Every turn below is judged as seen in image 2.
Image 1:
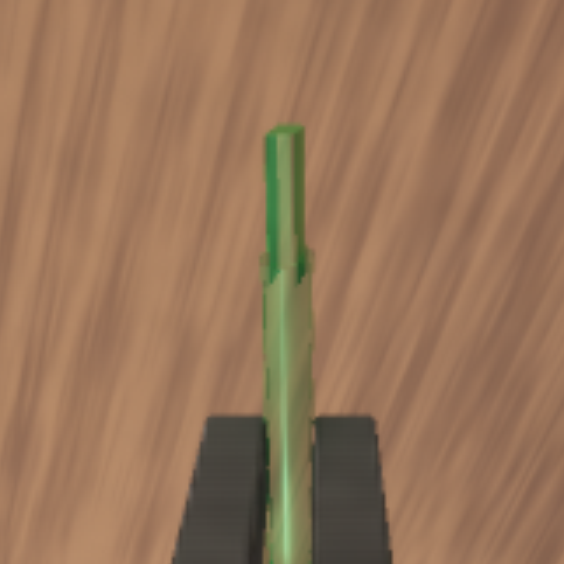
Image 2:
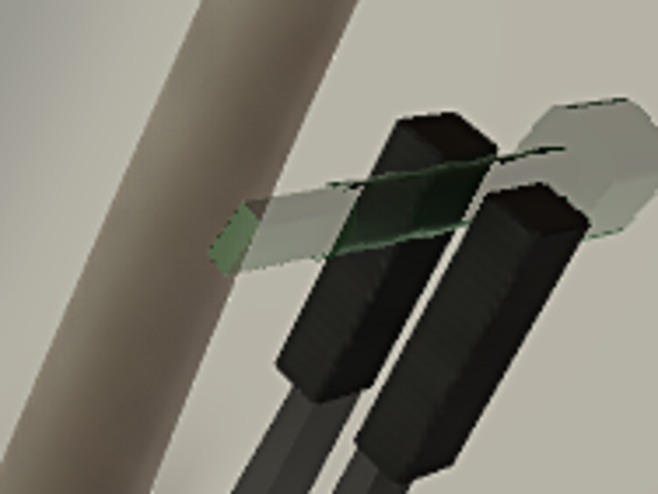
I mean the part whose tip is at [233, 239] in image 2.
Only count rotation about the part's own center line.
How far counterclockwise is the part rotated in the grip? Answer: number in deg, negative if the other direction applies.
-10
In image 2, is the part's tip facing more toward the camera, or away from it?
Toward
